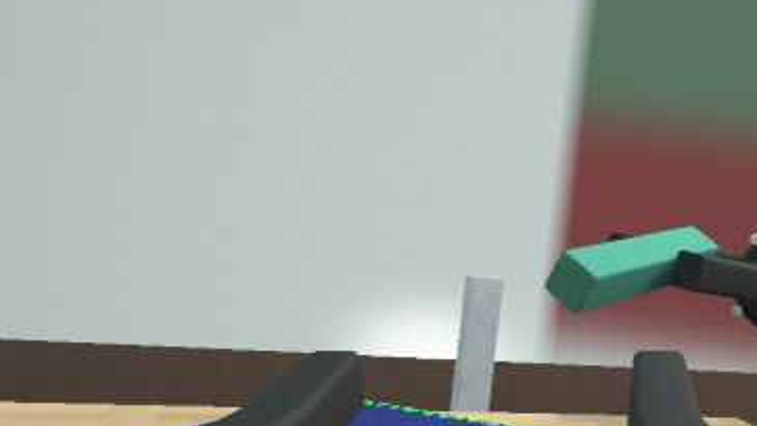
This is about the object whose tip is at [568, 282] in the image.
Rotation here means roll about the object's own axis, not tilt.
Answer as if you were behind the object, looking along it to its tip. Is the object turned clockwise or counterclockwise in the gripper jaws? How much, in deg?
Counterclockwise, 24°
